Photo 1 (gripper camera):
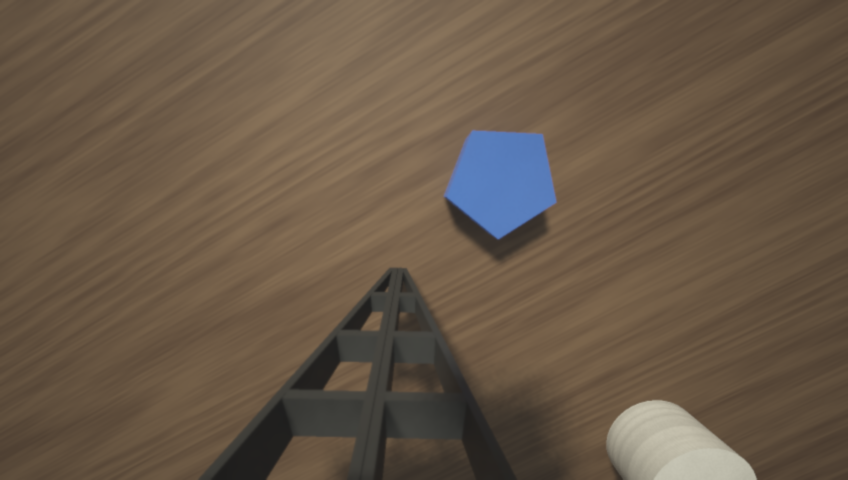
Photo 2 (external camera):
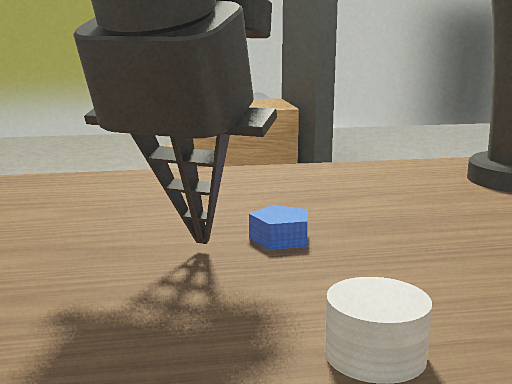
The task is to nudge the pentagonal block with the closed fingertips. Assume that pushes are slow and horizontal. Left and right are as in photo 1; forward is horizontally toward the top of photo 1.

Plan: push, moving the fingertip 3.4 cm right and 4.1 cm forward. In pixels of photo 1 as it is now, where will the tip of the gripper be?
(479, 174)

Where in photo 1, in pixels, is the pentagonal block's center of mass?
(497, 182)

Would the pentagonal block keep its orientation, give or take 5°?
No.
